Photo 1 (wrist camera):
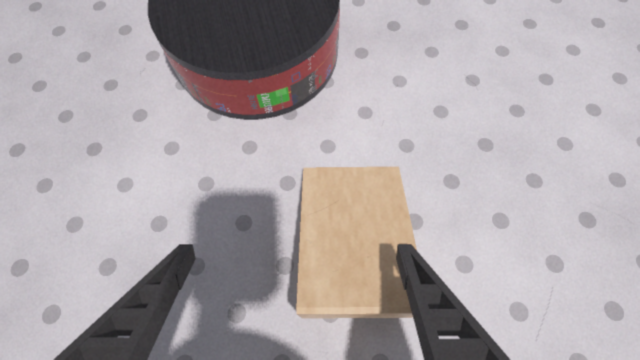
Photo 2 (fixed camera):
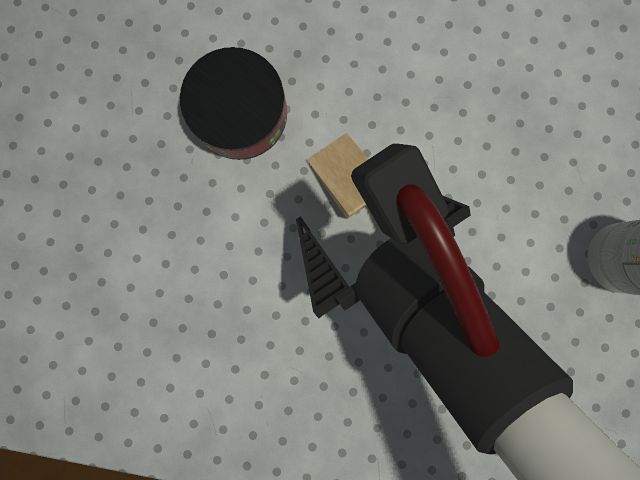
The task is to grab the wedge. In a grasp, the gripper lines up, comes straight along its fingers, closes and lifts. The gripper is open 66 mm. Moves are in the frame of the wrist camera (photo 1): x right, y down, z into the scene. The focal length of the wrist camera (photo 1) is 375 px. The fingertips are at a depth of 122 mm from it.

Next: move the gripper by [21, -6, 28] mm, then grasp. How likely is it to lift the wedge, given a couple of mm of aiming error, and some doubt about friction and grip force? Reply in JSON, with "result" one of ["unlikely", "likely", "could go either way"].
{"result": "likely"}
